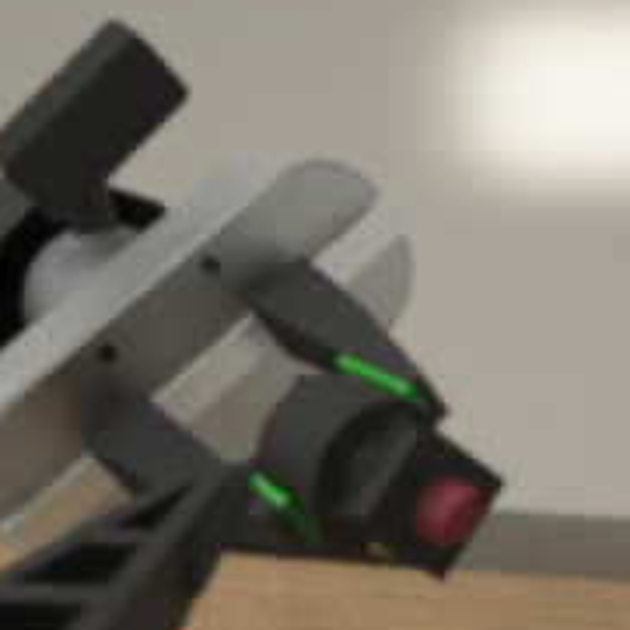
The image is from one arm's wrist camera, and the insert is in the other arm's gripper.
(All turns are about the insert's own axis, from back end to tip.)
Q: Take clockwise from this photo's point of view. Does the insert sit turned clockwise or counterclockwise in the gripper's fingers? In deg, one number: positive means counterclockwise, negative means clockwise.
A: 16
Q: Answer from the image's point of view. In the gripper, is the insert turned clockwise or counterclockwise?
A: counterclockwise
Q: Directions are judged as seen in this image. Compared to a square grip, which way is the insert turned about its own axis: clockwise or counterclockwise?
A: counterclockwise
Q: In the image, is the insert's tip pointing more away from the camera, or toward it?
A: toward
